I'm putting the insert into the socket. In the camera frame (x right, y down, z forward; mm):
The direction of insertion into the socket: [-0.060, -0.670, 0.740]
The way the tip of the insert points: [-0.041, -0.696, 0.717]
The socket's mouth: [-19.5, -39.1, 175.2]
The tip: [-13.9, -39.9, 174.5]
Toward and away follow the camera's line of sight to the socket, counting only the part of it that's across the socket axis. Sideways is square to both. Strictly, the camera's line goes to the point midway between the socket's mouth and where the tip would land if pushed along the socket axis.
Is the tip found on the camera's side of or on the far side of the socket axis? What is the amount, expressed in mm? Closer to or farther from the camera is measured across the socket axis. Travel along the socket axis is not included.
camera's side, 1.5 mm
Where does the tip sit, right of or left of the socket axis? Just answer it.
right
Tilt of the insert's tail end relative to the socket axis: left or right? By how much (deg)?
left, 0.9°
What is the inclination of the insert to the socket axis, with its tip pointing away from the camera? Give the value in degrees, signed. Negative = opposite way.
-2.1
